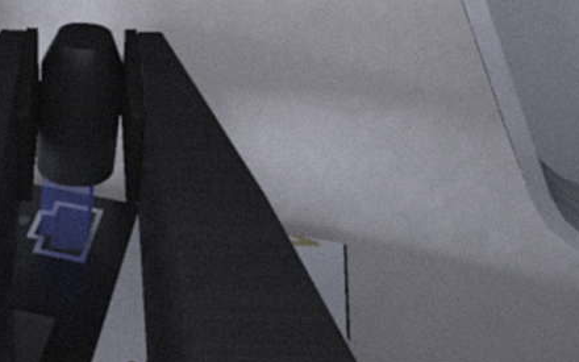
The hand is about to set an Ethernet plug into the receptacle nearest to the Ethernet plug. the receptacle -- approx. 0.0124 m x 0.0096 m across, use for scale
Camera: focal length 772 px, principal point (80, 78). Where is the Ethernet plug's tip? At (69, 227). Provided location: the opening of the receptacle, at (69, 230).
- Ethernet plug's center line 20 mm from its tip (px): (77, 139)
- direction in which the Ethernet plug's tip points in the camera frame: [-0.07, 0.85, 0.52]

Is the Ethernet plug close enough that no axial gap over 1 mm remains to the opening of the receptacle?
yes
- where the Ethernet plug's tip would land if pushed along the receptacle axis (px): (69, 229)

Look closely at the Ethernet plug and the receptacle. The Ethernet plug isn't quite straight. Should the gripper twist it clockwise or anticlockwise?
clockwise

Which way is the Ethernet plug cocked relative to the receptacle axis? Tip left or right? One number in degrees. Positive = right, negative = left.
-2

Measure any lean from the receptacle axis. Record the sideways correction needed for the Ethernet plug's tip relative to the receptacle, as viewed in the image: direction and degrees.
Right, 2°

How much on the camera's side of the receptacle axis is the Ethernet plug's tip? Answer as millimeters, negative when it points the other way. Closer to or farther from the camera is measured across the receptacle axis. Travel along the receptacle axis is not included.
-0.3
